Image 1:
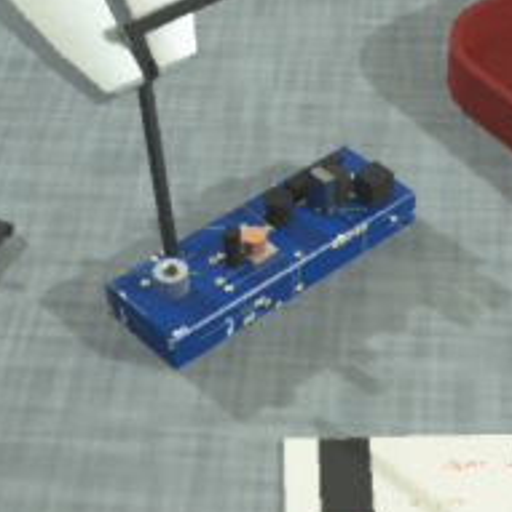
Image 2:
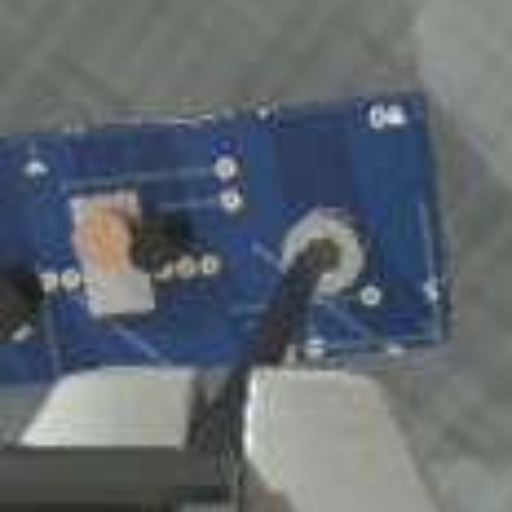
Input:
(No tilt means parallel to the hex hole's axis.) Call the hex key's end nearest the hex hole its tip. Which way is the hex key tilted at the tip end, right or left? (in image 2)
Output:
Left
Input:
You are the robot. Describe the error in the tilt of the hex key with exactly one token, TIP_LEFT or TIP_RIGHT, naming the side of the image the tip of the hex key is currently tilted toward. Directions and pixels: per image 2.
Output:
TIP_LEFT
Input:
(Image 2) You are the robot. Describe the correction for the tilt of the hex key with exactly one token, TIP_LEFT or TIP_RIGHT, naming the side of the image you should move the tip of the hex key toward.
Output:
TIP_RIGHT
